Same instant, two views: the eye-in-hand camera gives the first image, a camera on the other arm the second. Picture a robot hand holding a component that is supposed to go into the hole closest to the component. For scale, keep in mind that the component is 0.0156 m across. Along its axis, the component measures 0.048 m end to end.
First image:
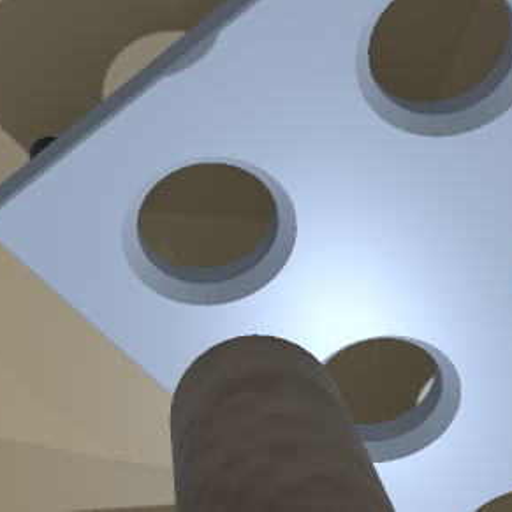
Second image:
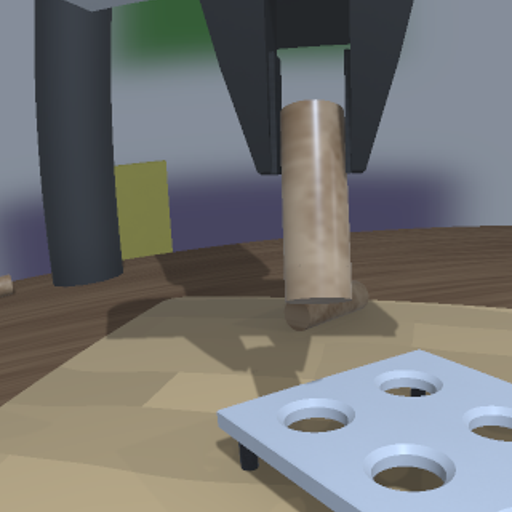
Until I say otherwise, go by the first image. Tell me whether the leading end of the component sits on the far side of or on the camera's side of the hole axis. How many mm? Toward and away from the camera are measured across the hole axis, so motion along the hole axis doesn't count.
far side, 0.8 mm
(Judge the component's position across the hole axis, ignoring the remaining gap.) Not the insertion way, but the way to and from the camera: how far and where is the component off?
0.8 mm too far from the camera
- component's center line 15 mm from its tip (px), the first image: (276, 496)
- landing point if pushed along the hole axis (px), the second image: (320, 415)
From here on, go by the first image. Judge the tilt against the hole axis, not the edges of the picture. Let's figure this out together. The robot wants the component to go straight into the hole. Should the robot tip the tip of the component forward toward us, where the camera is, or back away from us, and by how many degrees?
Forward toward us, 20 degrees.
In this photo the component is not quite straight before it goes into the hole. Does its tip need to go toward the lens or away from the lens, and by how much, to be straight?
Toward the lens, 20°
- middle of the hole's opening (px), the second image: (315, 414)
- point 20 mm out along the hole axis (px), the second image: (314, 339)
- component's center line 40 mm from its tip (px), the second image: (313, 140)
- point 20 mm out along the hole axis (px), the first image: (229, 346)
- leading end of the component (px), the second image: (318, 301)
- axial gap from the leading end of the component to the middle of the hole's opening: 29.6 mm
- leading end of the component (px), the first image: (256, 419)
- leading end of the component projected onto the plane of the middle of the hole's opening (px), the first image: (220, 237)
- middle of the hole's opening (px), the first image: (209, 233)
